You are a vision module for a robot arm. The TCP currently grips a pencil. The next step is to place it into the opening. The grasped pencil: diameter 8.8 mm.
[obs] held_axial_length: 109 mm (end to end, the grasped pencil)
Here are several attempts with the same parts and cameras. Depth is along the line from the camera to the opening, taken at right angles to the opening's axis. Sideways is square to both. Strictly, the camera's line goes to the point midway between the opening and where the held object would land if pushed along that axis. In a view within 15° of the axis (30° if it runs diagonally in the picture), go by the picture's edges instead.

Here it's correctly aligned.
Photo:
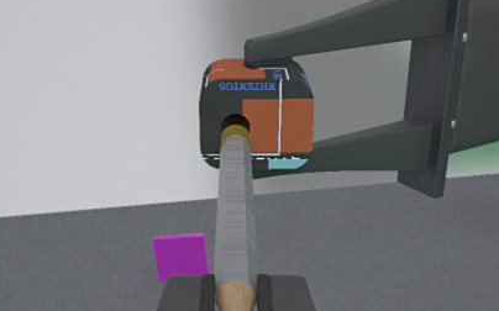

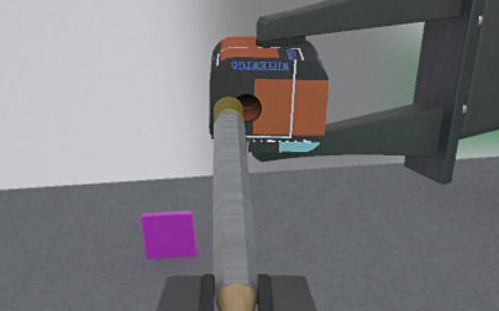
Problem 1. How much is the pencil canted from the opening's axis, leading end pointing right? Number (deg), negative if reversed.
-0.8
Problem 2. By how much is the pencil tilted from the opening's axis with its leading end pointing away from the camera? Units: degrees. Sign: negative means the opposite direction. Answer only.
-4.2
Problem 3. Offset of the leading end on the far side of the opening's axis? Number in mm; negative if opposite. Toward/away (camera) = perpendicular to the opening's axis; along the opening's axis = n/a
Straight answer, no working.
-1.8
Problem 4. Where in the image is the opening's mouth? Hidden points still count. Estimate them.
[246, 108]
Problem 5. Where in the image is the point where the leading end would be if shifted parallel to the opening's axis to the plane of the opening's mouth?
[228, 103]
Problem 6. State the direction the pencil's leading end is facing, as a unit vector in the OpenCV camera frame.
[-0.01, -0.51, 0.86]

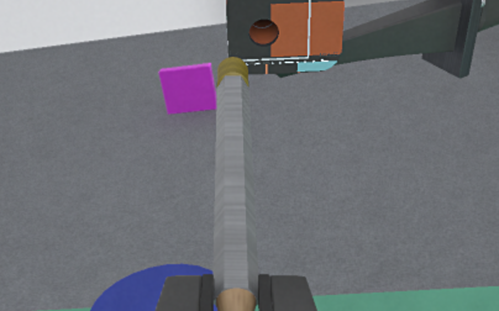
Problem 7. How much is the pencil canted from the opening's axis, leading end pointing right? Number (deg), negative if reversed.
0.0
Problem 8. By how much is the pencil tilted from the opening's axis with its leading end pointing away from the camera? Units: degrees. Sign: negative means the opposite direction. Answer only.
0.0
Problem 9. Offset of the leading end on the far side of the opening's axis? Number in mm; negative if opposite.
0.1
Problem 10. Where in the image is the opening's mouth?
[263, 33]
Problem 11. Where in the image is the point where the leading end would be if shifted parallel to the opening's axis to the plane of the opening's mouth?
[232, 35]
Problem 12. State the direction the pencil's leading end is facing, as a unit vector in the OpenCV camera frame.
[0.00, -0.63, 0.77]

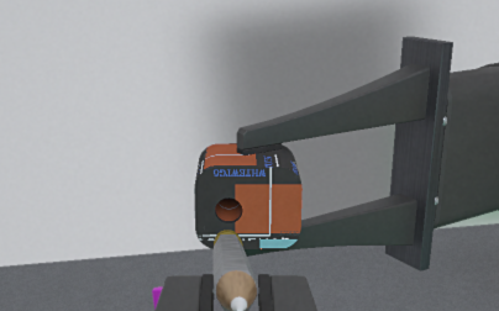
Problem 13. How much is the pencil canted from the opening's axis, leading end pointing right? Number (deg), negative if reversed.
-1.2
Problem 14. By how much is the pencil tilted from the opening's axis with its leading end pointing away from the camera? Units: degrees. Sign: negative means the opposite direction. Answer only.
18.4
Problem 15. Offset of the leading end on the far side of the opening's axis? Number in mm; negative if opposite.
4.2
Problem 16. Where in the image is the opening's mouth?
[228, 210]
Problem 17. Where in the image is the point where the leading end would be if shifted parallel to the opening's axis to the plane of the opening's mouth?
[228, 222]
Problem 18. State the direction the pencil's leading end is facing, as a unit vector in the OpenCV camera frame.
[-0.02, -0.04, 1.00]

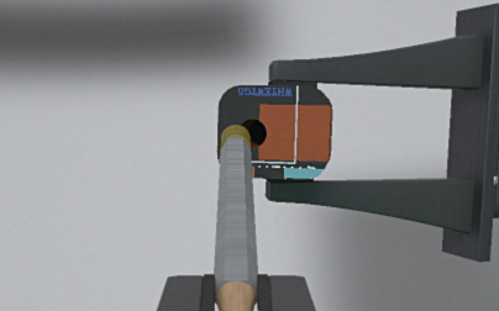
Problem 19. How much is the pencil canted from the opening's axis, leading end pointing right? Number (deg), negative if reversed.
-9.0
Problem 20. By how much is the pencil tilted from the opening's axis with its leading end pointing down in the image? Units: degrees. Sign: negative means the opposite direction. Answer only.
-17.9
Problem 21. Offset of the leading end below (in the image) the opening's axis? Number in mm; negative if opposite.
1.1
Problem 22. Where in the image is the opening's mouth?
[252, 133]
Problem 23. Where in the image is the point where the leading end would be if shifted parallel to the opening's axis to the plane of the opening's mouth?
[242, 136]
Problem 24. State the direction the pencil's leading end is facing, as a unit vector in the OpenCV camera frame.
[0.01, -0.42, 0.91]

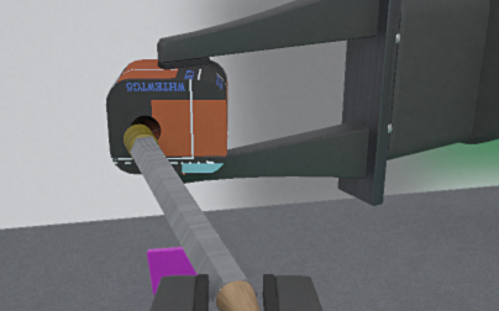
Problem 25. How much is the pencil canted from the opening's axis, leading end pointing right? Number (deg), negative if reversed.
-18.0
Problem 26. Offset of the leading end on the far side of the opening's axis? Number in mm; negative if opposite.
1.7
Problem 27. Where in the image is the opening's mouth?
[145, 130]
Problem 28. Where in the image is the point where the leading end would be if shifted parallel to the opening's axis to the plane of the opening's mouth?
[139, 133]
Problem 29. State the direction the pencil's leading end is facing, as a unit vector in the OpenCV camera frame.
[-0.31, -0.41, 0.86]

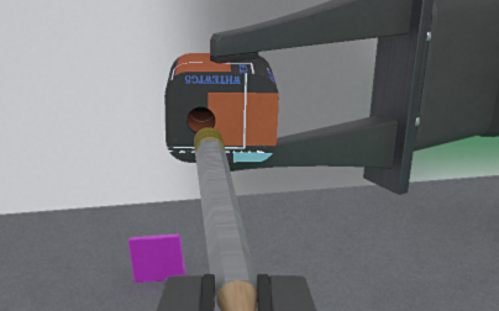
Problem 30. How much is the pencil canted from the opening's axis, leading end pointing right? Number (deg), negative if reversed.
-3.9
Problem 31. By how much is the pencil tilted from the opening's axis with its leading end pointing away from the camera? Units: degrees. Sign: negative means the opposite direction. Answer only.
0.6
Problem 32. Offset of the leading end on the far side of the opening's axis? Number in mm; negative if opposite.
2.1
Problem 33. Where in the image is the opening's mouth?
[201, 120]
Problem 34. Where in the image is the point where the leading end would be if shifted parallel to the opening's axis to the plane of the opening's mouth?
[208, 127]
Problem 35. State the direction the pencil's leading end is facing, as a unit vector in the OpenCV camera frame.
[-0.08, -0.41, 0.91]

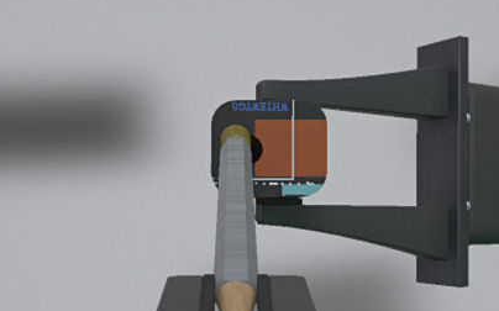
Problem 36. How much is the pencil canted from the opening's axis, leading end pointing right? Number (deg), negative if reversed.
0.0
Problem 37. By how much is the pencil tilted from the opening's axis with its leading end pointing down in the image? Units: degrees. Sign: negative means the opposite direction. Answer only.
-25.4
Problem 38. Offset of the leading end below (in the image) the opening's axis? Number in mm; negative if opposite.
-3.3
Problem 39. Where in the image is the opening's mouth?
[247, 149]
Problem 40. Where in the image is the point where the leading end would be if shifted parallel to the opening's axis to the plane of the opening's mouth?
[235, 139]
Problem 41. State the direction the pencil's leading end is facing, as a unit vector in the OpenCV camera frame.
[0.01, -0.42, 0.91]
